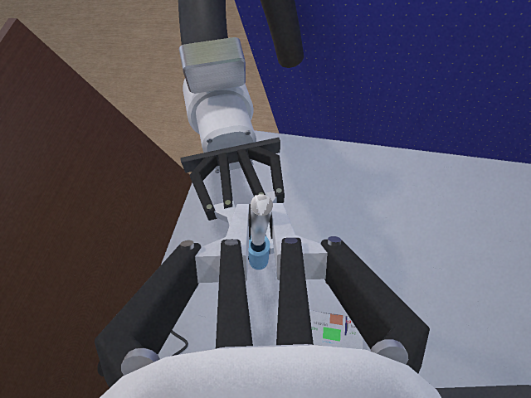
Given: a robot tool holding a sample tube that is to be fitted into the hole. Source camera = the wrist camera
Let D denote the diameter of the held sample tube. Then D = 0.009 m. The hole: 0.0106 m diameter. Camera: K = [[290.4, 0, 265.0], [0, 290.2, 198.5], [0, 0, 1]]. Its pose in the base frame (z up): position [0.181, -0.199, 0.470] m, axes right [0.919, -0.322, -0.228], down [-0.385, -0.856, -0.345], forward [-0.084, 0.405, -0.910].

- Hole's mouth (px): [258, 244]
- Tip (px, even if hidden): [258, 238]
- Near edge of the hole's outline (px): [258, 252]
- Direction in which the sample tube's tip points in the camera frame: [-0.04, 0.30, 0.95]
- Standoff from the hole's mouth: 7.5 mm
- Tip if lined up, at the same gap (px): [258, 241]
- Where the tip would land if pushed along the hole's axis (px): [258, 242]

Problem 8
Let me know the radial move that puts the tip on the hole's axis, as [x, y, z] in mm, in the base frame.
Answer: [-0.5, -1.4, 0.1]

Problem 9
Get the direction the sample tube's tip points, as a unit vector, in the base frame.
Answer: [-0.24, 0.14, -0.96]

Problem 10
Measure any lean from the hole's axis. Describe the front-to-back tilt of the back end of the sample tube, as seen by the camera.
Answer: Leaning toward the camera

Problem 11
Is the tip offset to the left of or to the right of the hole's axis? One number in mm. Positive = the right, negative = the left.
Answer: 0.1

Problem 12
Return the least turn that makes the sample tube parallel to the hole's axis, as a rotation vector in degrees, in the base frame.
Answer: [-8, 1, 2]

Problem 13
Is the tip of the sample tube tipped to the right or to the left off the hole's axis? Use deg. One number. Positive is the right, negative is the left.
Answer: -1

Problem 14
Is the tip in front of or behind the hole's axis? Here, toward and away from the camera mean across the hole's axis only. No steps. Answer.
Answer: Behind
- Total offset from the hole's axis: 1.5 mm
